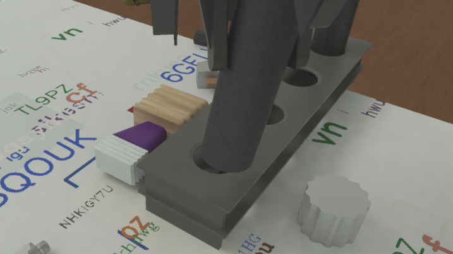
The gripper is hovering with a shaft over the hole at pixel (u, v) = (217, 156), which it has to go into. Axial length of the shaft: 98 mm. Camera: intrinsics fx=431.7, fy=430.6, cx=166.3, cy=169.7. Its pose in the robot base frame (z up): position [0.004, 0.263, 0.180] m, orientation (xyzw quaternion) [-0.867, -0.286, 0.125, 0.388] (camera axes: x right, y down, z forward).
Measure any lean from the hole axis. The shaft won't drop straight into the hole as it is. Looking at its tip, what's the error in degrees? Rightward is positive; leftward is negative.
-7°
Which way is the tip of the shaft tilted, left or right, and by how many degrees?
Left, 7 degrees
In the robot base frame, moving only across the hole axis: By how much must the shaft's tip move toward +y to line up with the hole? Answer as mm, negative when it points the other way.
+17
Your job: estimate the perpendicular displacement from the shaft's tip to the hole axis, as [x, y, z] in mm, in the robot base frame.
[-13.9, 17.3, 0.0]
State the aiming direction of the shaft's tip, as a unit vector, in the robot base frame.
[-0.11, -0.05, -0.99]
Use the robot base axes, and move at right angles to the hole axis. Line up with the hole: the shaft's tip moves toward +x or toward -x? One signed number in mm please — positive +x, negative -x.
-14
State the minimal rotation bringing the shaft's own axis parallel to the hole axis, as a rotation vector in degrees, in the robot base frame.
[3, -6, 0]
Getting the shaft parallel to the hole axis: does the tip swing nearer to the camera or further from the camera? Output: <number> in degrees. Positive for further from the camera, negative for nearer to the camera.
-1
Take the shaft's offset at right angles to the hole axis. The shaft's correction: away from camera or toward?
Away from the camera.
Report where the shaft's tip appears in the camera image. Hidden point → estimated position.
(226, 154)
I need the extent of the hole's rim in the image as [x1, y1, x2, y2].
[192, 141, 241, 172]
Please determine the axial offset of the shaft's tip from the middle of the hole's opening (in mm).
20
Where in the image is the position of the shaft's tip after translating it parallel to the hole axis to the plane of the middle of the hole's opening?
(222, 185)
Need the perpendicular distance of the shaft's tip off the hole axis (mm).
22
